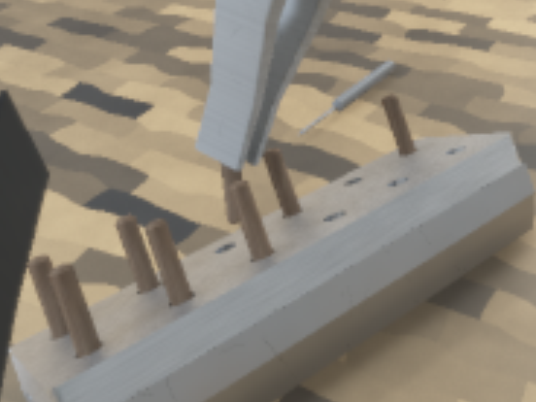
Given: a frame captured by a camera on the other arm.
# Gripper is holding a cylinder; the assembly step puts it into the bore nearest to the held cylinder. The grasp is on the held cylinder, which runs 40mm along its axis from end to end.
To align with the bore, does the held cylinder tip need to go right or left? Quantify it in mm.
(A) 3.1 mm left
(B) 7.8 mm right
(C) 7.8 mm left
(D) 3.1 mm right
C

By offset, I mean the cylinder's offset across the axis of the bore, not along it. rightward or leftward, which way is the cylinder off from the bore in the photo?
rightward

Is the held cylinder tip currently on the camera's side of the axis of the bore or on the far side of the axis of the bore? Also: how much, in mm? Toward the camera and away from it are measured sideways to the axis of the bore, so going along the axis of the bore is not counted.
Can't tell exactly from this view: probably between 16.0 mm to the camera's side and 4.0 mm to the far side. A closer look or another angle would help.

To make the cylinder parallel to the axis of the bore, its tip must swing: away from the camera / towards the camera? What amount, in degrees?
Unclear from this view: probably between 9.0° towards and 26.0° away. I'd look again from closer, or from another side.

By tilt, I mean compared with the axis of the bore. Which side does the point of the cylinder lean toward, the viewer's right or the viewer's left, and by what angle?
The viewer's left, 13.1°

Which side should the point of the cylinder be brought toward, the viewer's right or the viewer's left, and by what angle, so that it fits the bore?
The viewer's right, 13.1°

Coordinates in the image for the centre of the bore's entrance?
(225, 248)

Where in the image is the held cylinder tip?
(237, 222)

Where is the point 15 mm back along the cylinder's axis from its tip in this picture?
(232, 184)

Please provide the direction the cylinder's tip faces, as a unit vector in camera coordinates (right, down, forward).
[0.12, 0.99, -0.08]

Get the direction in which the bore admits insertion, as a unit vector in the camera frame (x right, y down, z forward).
[0.33, 0.94, 0.01]

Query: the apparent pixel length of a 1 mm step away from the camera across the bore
0.6

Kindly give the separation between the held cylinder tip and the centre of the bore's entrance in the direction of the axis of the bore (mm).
8.1 mm

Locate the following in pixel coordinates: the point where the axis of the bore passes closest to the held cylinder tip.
(218, 229)

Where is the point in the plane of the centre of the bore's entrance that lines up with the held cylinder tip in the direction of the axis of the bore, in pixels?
(244, 241)

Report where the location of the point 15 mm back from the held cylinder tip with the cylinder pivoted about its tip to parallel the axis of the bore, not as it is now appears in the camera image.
(224, 186)
